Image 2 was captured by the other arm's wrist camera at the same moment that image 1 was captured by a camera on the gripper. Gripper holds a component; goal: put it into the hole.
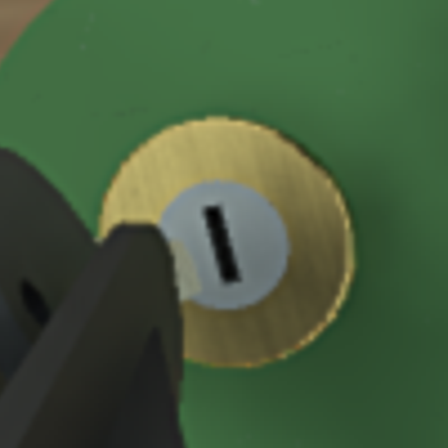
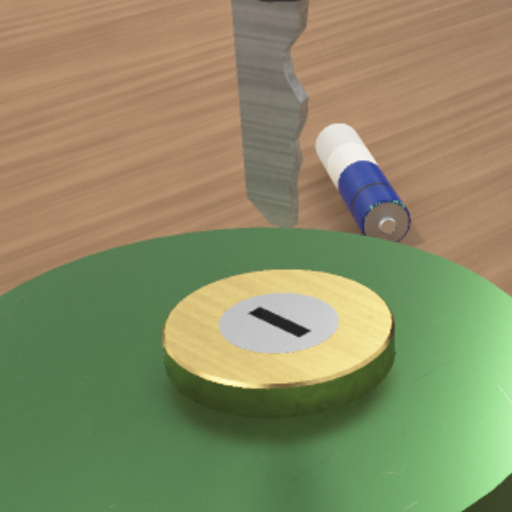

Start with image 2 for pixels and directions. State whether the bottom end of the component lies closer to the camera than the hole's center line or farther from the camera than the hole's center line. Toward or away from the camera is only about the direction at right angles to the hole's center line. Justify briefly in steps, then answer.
Image 2: tip at (285, 223), hole at (279, 322)
Image 1: tip at (178, 254), hole at (221, 244)
Let g be the gap along the axis, d the offset away from image 2's camera, and s the offset to the right in image 2
s ≈ 1.4 mm
In image 2 it looks 11.6 mm out along the axis: 0.86 g + 0.5 d = 11.6
In image 1 it looks 4.4 mm out along the axis: 0.23 g + 0.78 d + 0.58 s = 4.4
Solving: g = 13.1 mm, d = 0.8 mm
Final answer: Farther
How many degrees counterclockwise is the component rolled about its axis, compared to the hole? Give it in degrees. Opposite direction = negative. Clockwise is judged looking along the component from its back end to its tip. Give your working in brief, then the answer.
Across its tip, its midline runs from (275, 221) to (294, 225)
Matched to the hole, that would run from (277, 220) to (292, 226)
So it's rolled about 16° counterclockwise
Final answer: 16
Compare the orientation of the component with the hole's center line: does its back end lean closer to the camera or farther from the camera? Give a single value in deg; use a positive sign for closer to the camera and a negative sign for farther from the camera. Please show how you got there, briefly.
If it were straight, the component would be seen about 64° from end-on
It's seen about 64° from end-on
Its back end leans 64 - 64 = 0°
Final answer: 0
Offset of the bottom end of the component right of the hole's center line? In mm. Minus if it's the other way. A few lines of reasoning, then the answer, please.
Tip at (285, 223), hole at (279, 322)
Gap along the axis ≈ 13.1 mm
Pushed straight in, it lands at (290, 318)
Its miss has a component of 11.7 px right
Scale that way ≈ 8.07 px/mm
Offset = 11.7 / 8.07 = 1.4 mm
Final answer: 1.4
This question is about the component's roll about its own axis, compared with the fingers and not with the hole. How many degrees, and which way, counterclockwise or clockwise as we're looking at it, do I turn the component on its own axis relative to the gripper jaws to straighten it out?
30 degrees clockwise
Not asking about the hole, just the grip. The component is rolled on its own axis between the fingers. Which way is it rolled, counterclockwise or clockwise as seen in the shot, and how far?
Counterclockwise, 30°
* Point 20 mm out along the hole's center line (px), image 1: (177, 262)
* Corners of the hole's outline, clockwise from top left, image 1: (201, 207), (220, 204), (241, 281), (222, 285)
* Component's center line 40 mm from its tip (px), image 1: (50, 301)
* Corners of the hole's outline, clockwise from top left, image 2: (247, 313), (260, 306), (311, 330), (299, 338)
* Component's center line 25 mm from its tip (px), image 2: (272, 12)
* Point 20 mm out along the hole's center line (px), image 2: (269, 172)
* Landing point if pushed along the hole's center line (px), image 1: (207, 243)
